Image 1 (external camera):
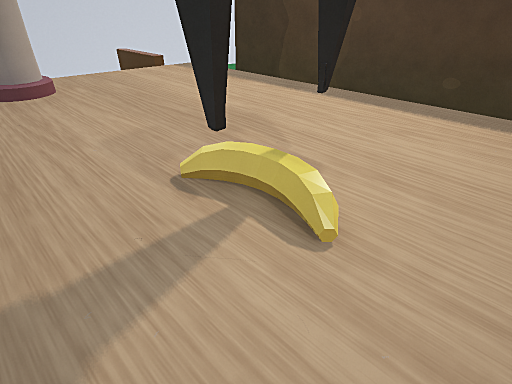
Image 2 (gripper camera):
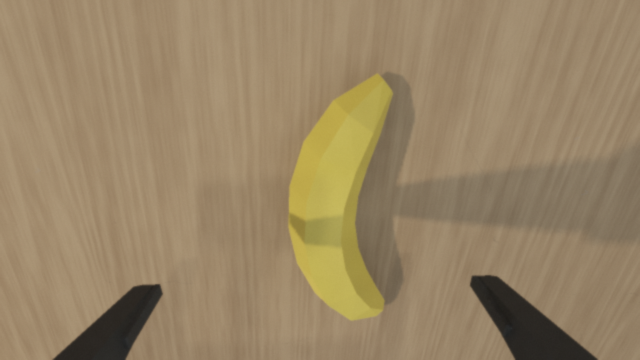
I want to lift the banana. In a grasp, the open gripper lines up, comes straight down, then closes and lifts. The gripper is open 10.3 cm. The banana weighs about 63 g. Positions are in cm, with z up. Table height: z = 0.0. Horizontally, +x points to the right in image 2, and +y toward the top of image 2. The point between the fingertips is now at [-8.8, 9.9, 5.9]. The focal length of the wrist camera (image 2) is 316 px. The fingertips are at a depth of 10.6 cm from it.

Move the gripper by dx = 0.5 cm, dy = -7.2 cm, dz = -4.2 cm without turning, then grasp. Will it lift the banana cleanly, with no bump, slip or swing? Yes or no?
No
